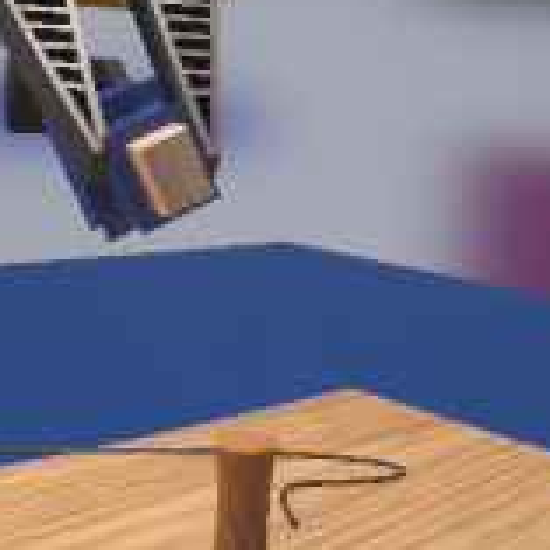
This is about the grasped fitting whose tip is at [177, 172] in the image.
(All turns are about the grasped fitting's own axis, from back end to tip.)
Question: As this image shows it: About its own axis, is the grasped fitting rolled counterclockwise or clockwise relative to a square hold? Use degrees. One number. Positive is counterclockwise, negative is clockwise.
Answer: 26.5
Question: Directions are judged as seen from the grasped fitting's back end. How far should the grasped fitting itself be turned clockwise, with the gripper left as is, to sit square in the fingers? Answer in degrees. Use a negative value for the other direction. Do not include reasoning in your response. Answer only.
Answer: -26.5
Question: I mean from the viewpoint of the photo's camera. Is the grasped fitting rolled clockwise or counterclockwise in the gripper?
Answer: Counterclockwise
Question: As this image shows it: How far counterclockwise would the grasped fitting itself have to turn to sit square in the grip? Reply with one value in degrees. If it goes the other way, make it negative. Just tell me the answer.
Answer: -26.5
